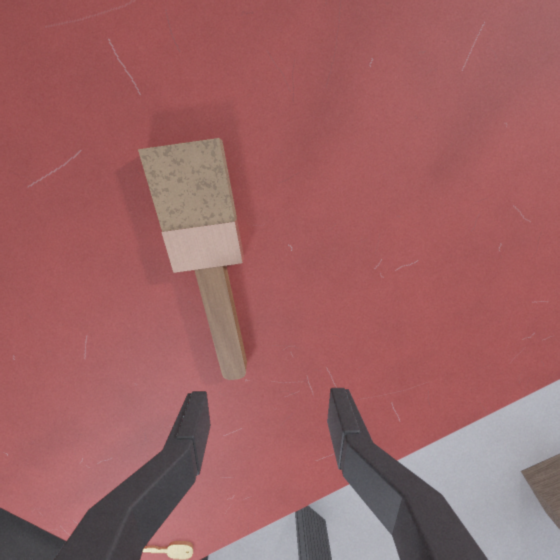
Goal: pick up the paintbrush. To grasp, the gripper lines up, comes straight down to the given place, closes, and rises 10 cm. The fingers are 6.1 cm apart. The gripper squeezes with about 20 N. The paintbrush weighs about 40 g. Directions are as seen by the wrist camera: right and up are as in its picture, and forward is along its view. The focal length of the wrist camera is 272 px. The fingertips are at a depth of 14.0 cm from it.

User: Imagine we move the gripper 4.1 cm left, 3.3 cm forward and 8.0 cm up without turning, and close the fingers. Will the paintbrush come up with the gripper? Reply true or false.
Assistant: true

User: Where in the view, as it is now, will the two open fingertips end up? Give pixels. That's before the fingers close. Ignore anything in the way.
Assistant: (156, 256) and (254, 255)

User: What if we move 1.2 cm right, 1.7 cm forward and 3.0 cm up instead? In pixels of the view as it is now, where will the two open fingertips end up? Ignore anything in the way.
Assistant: (237, 341) and (343, 339)

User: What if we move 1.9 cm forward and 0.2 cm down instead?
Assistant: (217, 395) and (322, 392)

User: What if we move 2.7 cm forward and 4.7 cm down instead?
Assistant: (220, 465) and (320, 461)

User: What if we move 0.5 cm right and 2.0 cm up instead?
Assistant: (218, 369) and (337, 366)

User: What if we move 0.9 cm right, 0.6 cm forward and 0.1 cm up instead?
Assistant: (229, 401) and (343, 398)

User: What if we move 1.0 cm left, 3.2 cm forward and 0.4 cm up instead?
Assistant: (206, 378) and (303, 376)
